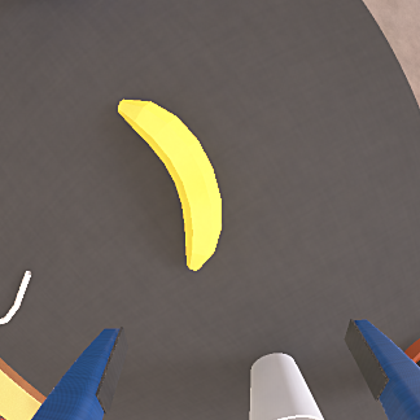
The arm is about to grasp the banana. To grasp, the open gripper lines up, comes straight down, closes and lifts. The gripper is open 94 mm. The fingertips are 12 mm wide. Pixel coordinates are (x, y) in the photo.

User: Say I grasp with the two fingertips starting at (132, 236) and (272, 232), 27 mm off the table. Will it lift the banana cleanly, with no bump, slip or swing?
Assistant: No
